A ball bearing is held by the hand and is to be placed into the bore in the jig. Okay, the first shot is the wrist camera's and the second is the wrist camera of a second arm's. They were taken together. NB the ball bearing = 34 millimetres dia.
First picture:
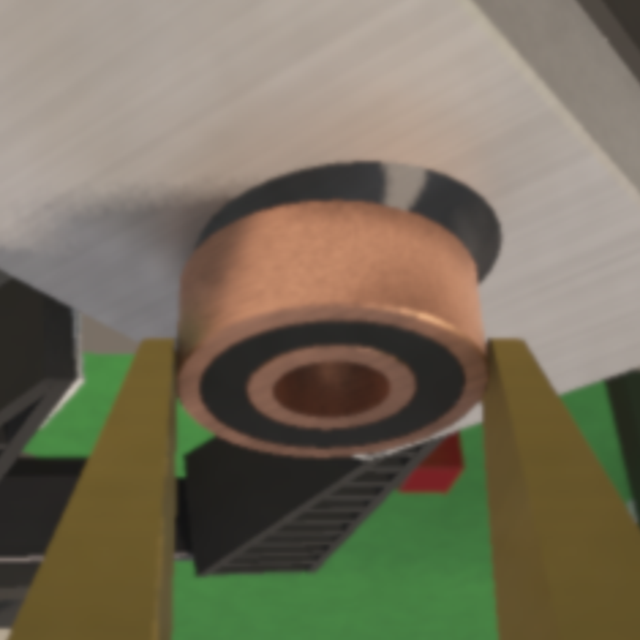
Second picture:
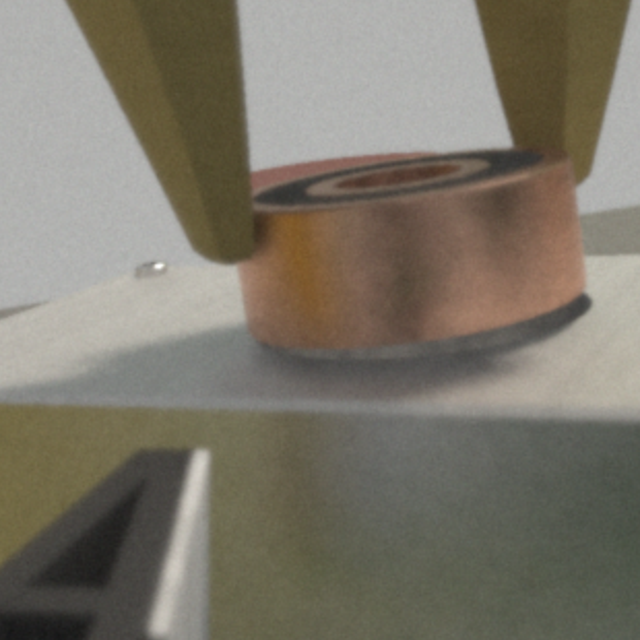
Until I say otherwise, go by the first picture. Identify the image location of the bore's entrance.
(346, 259)
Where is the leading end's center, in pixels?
(326, 293)
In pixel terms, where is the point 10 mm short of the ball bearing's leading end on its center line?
(330, 368)
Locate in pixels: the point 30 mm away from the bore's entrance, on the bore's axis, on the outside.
(372, 509)
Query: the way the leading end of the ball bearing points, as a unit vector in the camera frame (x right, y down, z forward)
[0.00, -0.83, 0.55]
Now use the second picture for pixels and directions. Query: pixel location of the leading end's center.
(415, 302)
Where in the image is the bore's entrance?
(421, 314)
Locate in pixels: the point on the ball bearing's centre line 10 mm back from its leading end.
(401, 204)
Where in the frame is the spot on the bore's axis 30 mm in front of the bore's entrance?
(391, 20)
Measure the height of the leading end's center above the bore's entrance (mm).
2 mm
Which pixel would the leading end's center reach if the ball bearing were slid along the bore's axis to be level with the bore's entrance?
(417, 323)
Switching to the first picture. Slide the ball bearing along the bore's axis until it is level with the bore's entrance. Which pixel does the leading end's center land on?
(325, 276)
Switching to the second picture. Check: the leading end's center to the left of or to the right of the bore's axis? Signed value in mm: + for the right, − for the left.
0
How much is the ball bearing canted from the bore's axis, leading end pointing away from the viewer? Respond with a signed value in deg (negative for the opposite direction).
0
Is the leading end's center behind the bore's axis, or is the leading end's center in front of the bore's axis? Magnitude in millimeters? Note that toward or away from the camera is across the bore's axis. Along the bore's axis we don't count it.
In front, 4 mm
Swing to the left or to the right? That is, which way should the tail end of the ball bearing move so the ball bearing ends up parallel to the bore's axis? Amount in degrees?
Right, 2°
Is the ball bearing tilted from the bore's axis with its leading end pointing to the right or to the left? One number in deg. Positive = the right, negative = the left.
2
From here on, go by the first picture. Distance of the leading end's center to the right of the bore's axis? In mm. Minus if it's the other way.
-3
